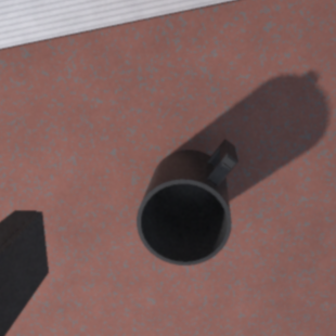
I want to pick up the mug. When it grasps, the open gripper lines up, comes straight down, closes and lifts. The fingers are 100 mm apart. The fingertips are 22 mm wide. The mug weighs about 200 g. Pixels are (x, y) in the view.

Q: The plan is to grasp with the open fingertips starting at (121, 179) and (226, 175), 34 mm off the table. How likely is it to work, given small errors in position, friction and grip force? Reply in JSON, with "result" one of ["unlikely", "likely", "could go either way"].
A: {"result": "could go either way"}
